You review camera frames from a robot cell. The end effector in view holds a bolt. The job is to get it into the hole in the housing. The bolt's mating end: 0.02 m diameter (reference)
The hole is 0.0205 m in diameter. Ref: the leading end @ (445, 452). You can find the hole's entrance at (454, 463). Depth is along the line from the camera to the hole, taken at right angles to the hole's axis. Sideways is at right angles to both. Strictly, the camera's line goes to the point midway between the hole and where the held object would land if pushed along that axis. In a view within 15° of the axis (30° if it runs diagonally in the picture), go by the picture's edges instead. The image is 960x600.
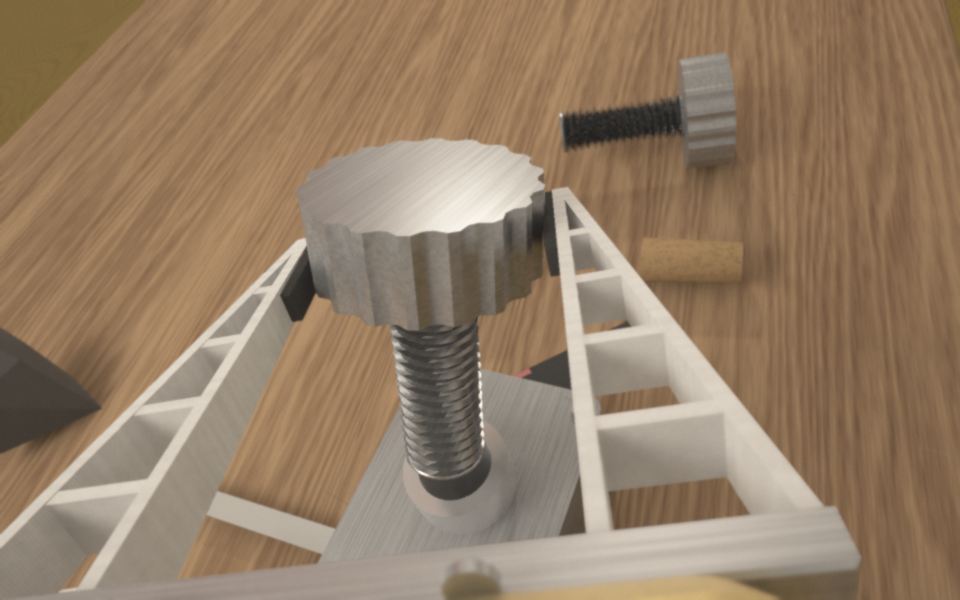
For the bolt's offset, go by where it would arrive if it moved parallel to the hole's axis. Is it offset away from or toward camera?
Toward
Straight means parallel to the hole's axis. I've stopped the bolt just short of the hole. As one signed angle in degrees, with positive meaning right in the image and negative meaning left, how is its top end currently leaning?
19°
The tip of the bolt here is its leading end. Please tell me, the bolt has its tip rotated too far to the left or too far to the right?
Too far to the left.
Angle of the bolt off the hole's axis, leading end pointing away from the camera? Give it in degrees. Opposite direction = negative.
-11
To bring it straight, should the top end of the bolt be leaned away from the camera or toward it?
Lean it 11 degrees toward the camera.
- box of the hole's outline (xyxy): [418, 429, 491, 500]
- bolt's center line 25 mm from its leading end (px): (438, 374)
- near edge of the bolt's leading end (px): (461, 475)
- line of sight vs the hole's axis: 30°
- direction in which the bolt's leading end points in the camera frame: [0.03, 0.84, 0.54]
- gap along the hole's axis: 11.9 mm
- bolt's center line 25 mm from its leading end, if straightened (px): (415, 402)
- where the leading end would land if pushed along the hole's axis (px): (457, 472)
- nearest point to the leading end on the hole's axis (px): (442, 443)
